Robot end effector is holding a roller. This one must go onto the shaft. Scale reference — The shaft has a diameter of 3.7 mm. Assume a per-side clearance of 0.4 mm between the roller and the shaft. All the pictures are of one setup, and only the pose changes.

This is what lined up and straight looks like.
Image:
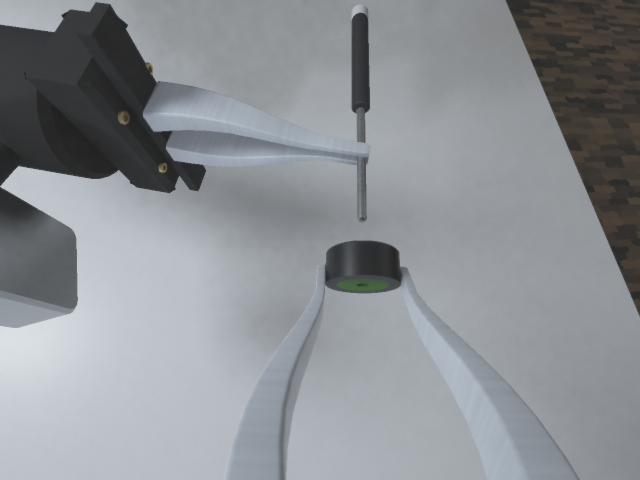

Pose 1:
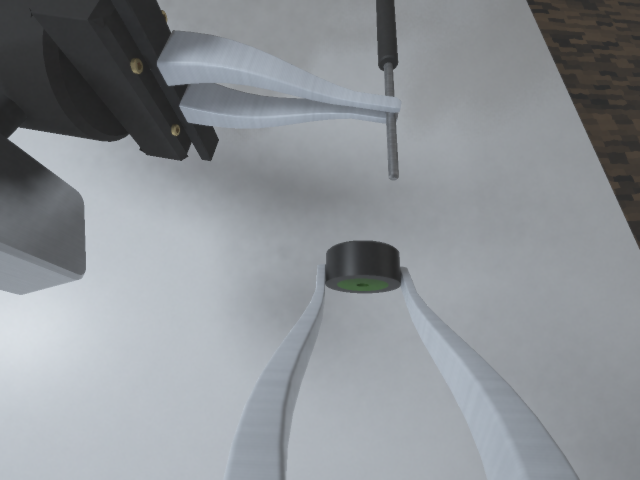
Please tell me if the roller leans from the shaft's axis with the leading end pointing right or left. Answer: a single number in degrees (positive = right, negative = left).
0
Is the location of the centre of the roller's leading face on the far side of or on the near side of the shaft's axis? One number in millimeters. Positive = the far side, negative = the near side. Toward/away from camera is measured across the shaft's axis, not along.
12.7
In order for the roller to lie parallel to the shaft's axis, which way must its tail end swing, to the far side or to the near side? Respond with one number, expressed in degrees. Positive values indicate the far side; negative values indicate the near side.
0
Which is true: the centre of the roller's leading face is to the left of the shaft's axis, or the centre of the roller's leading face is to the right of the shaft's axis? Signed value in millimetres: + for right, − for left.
-12.1

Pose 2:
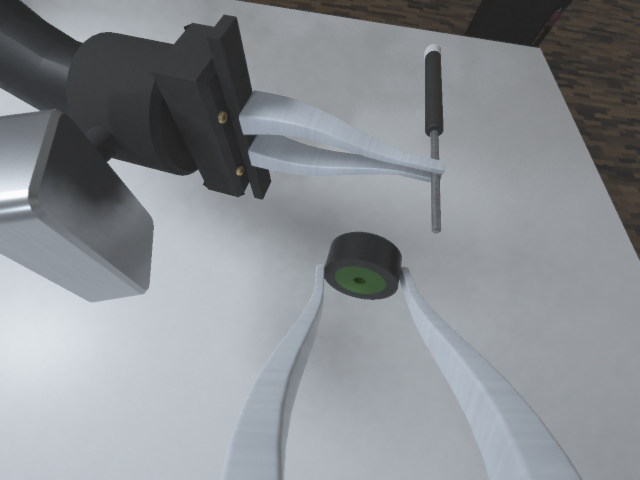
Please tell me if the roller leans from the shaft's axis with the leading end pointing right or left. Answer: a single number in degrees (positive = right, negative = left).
5
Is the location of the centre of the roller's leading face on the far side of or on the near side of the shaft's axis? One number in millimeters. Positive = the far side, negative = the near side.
-6.5
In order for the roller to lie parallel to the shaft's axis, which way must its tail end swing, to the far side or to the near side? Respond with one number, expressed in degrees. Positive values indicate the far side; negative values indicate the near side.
8
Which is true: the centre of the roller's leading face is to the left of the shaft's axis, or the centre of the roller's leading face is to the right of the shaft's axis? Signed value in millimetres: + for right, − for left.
-26.3

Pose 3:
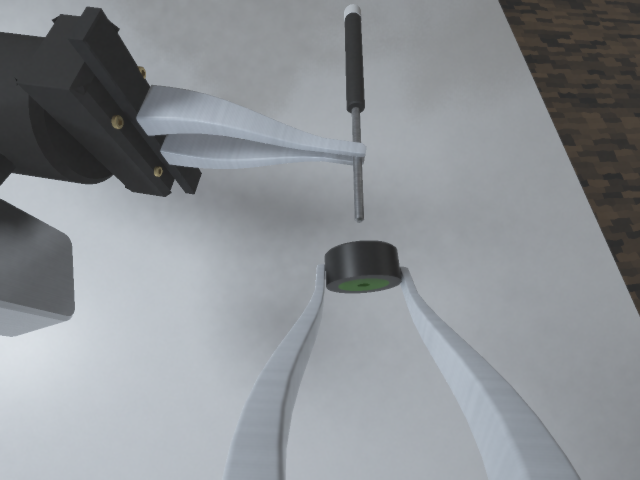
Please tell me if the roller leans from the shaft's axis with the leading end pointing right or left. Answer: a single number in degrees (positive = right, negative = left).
-4
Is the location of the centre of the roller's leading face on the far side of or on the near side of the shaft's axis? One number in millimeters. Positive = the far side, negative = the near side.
0.1
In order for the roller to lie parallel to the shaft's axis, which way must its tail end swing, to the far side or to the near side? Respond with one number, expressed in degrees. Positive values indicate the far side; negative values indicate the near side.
0
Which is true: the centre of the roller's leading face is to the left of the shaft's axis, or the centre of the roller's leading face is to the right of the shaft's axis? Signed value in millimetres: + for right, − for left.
0.0

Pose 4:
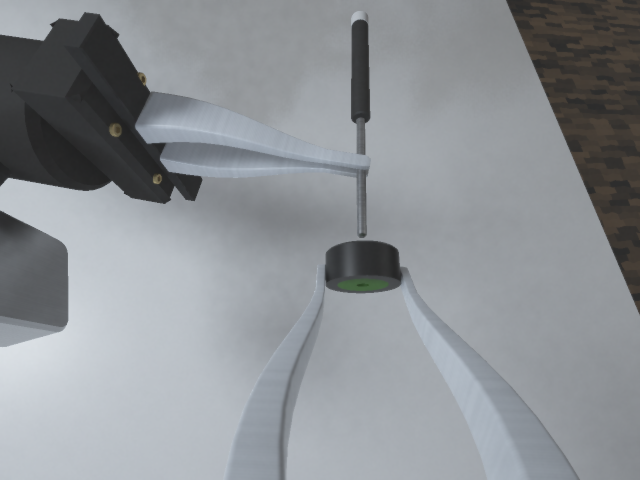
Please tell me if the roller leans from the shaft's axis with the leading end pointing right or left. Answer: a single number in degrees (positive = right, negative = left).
-1
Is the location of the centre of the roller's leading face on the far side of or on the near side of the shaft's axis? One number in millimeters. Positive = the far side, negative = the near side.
1.9
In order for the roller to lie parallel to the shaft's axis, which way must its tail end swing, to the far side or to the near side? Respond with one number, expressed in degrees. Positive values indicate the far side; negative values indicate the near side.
0
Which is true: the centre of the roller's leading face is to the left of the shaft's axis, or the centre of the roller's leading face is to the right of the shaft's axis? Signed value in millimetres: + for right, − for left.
-0.1

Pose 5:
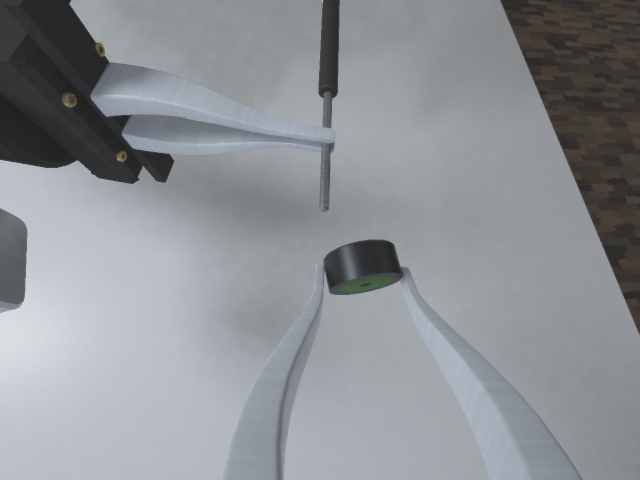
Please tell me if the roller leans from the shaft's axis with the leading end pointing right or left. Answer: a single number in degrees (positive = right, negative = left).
-12
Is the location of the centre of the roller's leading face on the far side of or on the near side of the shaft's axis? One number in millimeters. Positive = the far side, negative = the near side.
9.5
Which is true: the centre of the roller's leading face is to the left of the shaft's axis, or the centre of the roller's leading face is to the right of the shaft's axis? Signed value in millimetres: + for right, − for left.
12.9

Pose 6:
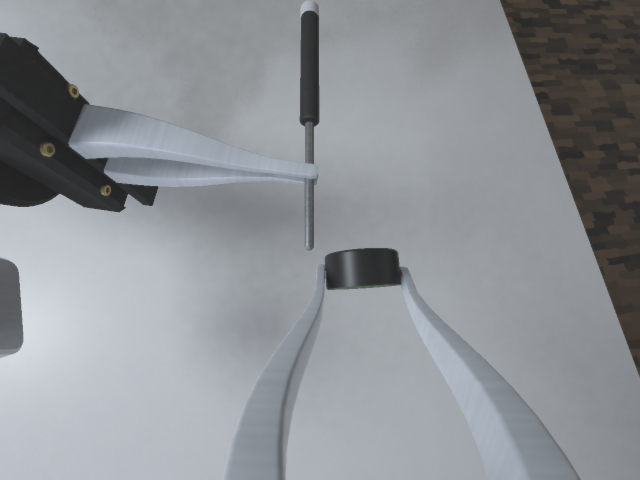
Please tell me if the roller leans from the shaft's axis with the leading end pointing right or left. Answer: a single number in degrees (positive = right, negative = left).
-3
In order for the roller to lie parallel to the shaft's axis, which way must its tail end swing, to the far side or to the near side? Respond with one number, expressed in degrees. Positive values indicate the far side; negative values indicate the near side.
-6
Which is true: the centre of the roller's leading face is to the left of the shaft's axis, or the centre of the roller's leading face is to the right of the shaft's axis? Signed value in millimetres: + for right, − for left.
19.2

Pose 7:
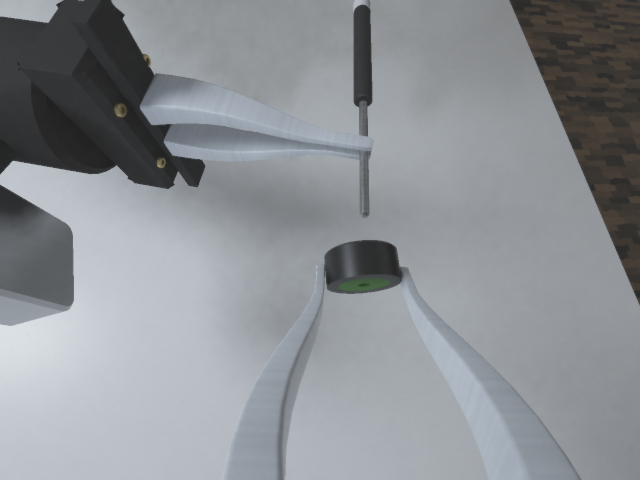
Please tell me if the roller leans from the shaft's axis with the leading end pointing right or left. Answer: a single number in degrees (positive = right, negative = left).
-6
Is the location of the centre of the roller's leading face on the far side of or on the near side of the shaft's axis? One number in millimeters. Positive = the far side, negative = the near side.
3.3
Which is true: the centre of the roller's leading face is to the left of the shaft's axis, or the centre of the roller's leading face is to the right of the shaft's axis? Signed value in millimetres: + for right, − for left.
-1.8
